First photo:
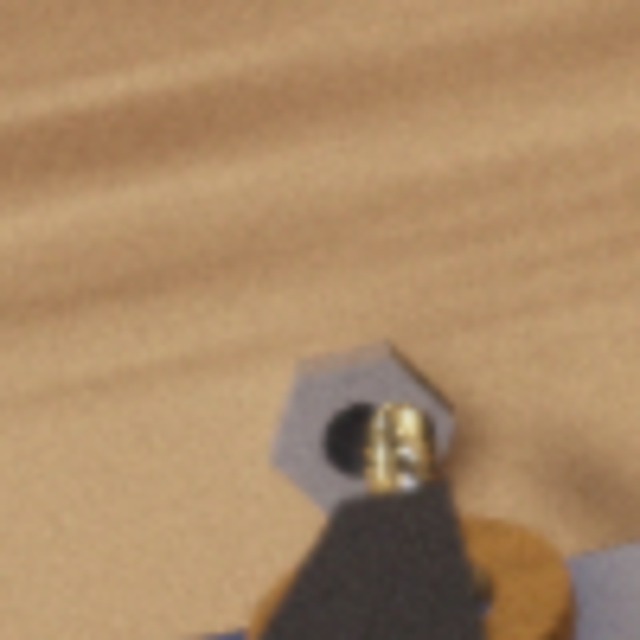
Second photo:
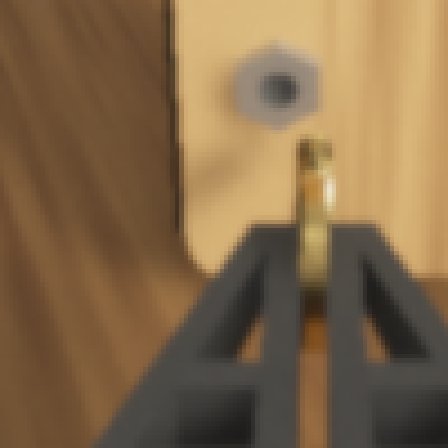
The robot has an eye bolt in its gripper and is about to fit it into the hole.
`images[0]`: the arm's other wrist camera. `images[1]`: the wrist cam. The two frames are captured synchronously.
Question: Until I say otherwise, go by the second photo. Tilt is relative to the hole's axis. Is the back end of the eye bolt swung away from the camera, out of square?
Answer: No
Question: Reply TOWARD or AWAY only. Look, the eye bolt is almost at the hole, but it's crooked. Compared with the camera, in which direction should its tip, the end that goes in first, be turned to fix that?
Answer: TOWARD
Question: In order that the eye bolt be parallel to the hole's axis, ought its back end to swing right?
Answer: Yes
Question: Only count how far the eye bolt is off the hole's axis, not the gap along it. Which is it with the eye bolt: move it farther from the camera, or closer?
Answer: Move it closer to the camera, 3.0 mm.
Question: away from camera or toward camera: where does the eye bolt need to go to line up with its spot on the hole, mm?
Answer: toward camera, 3.0 mm
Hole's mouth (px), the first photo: (362, 441)
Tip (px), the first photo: (401, 432)
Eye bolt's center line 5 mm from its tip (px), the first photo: (404, 476)
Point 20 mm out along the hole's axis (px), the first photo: (377, 605)
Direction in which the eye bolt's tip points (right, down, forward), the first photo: [0.00, -0.34, 0.94]
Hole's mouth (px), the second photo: (278, 91)
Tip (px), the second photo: (313, 149)
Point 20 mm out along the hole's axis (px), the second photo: (283, 196)
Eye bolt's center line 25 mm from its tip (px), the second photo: (313, 296)
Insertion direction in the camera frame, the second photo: [-0.05, -0.40, 0.92]
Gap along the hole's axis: 7.8 mm
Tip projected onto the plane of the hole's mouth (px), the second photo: (310, 110)
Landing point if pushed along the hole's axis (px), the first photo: (394, 375)
